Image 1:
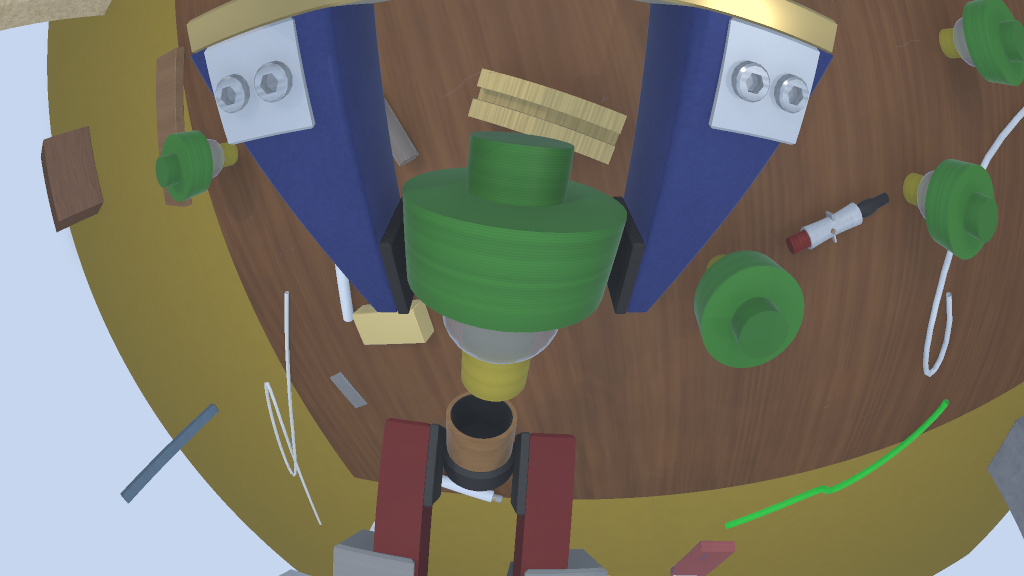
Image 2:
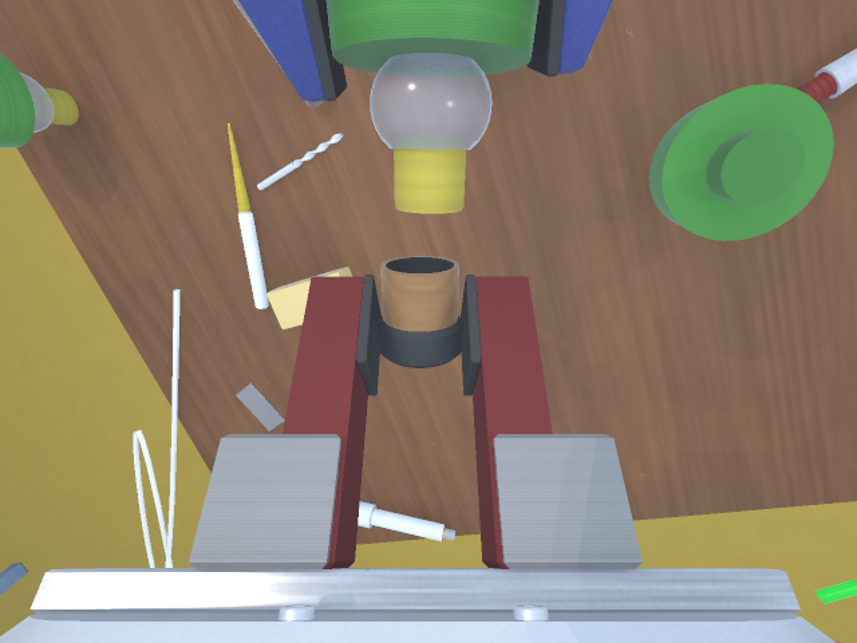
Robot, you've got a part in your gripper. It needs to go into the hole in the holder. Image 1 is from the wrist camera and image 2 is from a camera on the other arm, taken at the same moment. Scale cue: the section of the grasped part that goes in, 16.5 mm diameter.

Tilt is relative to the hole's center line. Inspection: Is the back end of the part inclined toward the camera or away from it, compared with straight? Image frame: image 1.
The back end is inclined 2° toward the camera.
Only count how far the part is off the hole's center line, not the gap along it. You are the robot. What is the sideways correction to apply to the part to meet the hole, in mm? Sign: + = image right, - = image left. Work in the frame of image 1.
-2 mm
